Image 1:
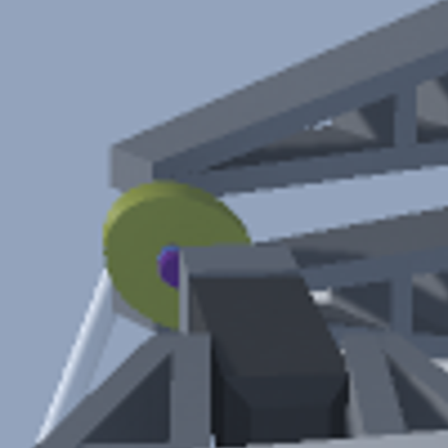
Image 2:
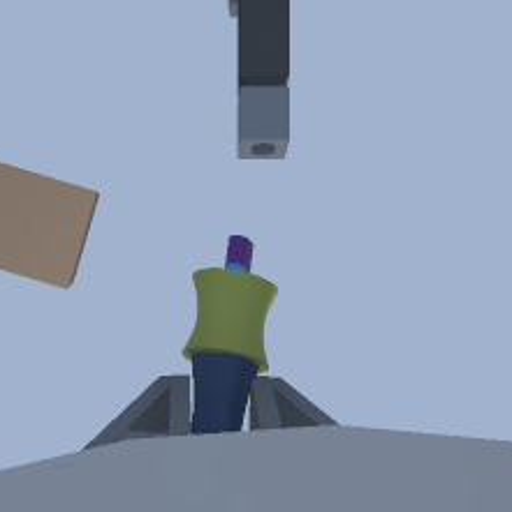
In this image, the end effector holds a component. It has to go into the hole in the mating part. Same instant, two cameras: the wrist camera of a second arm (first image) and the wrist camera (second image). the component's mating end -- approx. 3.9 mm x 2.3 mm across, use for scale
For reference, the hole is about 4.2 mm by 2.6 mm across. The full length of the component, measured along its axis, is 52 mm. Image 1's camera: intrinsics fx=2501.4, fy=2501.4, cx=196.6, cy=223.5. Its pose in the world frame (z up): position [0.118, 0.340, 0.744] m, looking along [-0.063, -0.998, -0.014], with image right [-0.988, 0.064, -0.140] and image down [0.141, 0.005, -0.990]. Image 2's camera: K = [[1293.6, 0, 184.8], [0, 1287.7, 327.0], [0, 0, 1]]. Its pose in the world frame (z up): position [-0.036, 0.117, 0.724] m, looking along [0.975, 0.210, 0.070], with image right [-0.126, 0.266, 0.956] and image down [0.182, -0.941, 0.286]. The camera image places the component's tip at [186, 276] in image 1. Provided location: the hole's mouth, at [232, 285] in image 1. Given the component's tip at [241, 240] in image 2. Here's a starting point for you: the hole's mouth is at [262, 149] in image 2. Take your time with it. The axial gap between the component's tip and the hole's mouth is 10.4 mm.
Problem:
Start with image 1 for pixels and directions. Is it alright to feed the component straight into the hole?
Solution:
Not yet. Swing the component's tail end 8 deg nearer to the camera, pivoting on its leading end. Twist it 27 deg clockwise, as seen from its tail end. Shift the component 2.9 mm to the right and 1.5 mm nearer to the camera. Then guide it straight in.
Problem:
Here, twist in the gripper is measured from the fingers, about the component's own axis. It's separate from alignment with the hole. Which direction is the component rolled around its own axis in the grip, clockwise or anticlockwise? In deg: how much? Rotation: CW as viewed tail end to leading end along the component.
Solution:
27 deg anticlockwise
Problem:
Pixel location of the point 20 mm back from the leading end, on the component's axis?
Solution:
[176, 236]
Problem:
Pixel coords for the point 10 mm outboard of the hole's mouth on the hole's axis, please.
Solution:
[217, 245]
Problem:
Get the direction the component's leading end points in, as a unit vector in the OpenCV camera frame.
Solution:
[0.04, 0.14, -0.99]
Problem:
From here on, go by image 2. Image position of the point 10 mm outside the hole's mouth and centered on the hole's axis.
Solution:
[262, 232]
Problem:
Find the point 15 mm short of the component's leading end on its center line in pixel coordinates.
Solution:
[225, 363]
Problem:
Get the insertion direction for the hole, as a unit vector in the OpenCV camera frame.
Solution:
[0.01, -0.98, 0.19]
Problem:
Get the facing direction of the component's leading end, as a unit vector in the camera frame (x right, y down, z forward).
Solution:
[0.13, -0.96, 0.24]
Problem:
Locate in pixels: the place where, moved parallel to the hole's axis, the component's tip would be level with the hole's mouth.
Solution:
[241, 155]
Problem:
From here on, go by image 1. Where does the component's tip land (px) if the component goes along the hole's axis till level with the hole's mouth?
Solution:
[200, 319]
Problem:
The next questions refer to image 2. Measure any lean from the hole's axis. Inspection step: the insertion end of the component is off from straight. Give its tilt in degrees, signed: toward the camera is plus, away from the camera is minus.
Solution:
-3°
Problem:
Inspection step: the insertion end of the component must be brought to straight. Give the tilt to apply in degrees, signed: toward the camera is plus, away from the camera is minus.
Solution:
3°
